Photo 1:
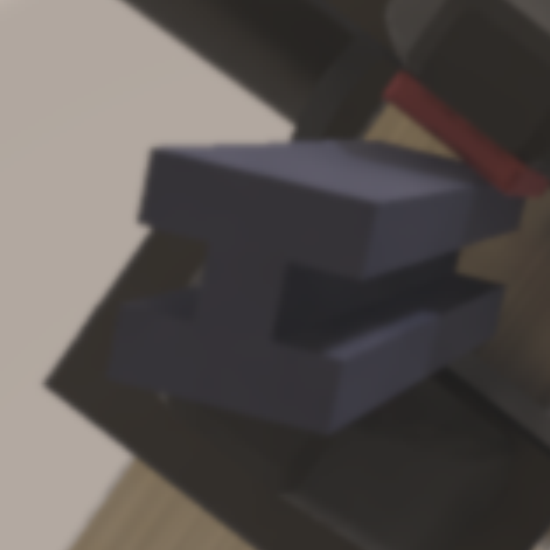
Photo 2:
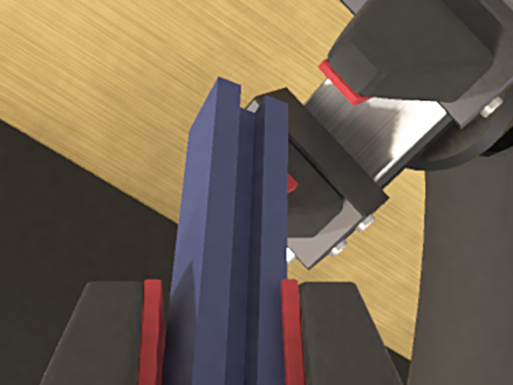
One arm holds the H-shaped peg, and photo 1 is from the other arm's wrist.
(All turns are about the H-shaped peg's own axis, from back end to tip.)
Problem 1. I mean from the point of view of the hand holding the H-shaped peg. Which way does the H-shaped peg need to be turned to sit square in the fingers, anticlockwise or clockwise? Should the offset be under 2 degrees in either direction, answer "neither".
Anticlockwise
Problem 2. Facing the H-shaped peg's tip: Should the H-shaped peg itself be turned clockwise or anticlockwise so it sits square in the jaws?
Clockwise
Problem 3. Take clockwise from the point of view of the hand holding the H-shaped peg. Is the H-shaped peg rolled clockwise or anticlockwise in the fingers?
Clockwise
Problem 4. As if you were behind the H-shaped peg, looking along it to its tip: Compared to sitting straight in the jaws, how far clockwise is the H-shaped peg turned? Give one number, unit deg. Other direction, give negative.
24
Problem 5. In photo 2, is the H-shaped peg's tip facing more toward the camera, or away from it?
Away
